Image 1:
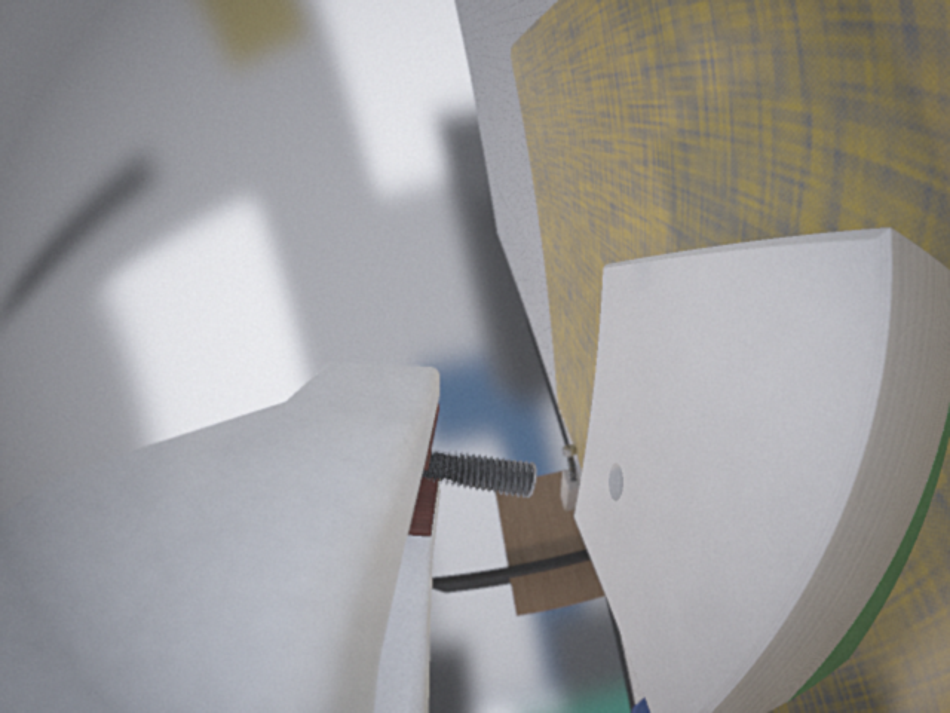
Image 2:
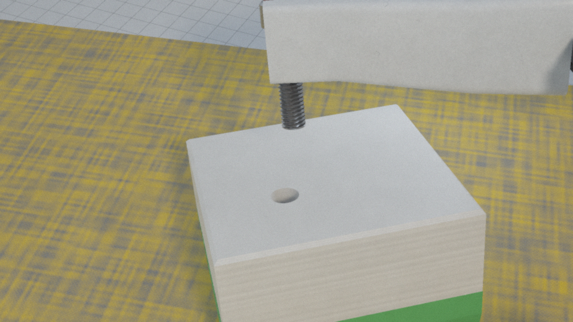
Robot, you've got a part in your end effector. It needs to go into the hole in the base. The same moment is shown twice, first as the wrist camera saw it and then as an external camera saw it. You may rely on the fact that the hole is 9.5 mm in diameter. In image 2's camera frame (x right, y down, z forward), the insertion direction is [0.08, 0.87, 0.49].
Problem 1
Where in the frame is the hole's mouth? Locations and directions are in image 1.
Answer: (615, 482)

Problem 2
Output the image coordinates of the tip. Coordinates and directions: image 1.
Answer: (531, 480)

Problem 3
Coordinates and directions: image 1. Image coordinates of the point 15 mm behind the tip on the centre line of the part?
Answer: (462, 470)

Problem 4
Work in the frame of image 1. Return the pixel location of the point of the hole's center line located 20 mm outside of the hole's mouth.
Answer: (536, 484)

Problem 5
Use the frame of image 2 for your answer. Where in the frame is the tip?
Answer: (293, 126)

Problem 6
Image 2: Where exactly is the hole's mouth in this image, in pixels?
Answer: (284, 195)

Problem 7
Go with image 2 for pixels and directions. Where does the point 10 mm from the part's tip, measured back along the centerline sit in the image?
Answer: (291, 96)

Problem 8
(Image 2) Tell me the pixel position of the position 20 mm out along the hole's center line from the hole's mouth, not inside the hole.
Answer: (279, 142)

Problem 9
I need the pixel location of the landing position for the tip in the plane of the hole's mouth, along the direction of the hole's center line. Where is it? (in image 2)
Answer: (299, 185)

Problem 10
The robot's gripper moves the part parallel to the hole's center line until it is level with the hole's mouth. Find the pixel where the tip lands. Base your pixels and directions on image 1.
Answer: (627, 477)

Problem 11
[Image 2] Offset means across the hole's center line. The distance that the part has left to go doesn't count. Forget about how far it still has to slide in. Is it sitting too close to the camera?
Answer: No

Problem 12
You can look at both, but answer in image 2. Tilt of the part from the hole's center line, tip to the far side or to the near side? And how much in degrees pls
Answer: 9 degrees to the near side

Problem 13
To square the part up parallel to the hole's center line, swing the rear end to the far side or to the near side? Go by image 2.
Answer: near side

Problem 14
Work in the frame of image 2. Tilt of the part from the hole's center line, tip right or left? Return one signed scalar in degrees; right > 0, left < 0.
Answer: 0
